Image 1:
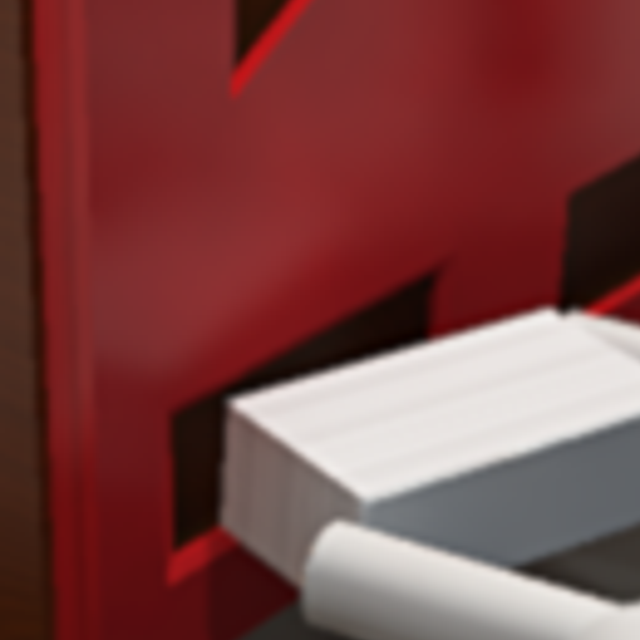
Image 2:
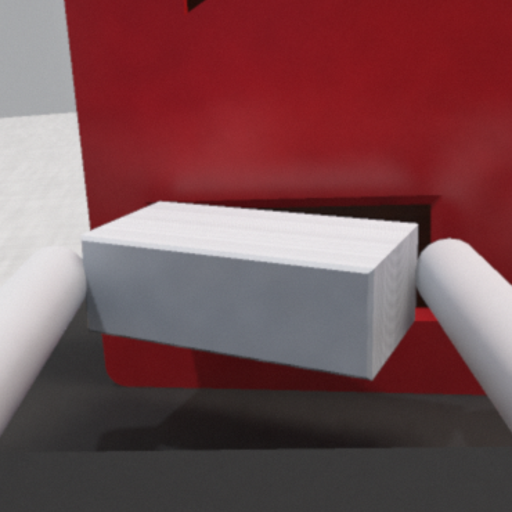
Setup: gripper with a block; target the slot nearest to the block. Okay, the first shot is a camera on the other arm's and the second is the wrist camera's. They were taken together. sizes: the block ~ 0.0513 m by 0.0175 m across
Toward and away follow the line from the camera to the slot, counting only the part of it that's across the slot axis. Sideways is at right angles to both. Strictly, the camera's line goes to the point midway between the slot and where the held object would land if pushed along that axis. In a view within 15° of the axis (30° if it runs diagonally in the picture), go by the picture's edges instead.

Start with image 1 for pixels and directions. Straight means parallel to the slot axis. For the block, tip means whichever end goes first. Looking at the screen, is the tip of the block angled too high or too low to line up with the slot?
Too high

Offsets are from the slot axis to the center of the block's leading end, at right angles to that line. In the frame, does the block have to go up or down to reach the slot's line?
It has to go down in the frame.

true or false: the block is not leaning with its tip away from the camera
false

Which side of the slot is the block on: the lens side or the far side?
the lens side

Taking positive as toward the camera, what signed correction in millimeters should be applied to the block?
-2.4 mm

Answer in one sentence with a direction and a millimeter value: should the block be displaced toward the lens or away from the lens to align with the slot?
It should be displaced 2.4 mm away from the lens.

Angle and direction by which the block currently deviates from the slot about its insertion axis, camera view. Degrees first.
3° clockwise
